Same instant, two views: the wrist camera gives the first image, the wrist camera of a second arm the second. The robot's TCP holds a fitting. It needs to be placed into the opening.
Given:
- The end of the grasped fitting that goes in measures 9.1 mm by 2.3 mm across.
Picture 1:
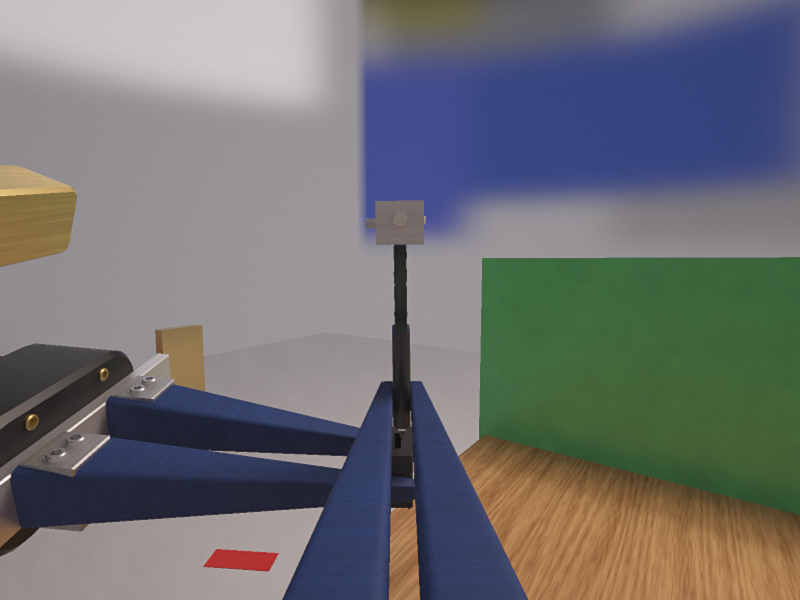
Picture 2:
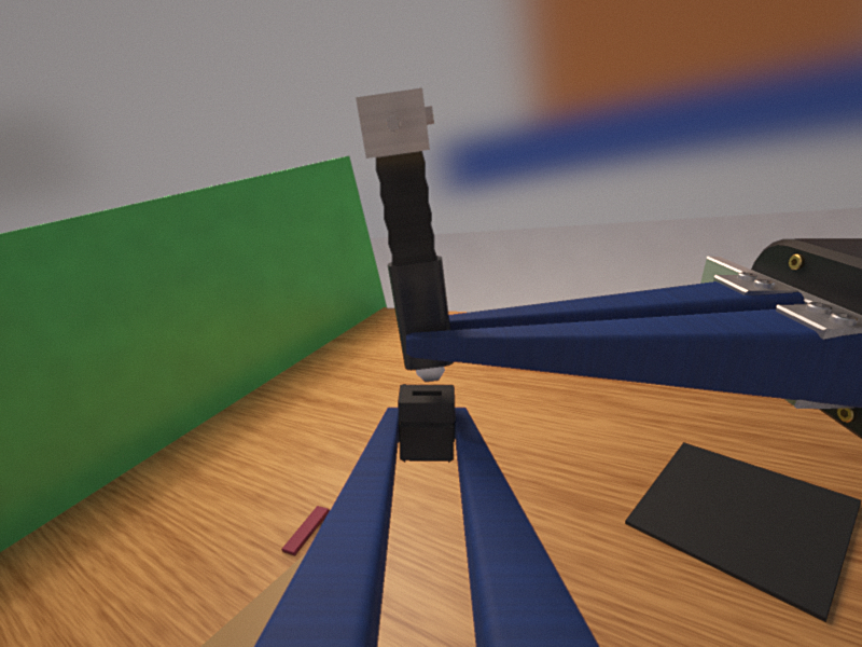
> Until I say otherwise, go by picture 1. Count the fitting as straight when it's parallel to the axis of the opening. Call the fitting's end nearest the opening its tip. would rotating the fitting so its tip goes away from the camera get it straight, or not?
yes

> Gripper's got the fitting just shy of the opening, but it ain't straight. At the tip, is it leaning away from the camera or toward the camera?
Toward

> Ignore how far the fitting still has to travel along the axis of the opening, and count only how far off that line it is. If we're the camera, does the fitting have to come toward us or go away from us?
away from us

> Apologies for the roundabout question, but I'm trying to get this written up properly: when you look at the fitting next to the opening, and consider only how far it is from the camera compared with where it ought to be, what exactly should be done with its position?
Move it farther from the camera

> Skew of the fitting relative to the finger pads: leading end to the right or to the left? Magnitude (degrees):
0 degrees

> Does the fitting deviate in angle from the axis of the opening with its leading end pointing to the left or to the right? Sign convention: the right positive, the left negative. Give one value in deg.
0
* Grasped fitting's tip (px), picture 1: [402, 434]
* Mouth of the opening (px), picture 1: [397, 440]
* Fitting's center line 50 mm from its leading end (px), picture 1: [400, 298]
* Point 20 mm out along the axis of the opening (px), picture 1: [396, 392]
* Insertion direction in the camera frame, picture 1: [0.02, 0.96, 0.29]
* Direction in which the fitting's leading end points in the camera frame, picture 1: [0.01, 0.99, 0.16]
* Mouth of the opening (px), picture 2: [426, 393]
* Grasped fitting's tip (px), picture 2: [431, 380]
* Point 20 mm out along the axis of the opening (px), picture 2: [426, 336]
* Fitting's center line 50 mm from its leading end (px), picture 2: [409, 224]
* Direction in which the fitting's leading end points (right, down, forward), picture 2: [0.13, 0.91, 0.39]
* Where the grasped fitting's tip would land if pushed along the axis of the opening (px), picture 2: [431, 390]
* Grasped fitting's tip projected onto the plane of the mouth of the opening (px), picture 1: [402, 443]

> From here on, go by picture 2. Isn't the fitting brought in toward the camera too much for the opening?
No
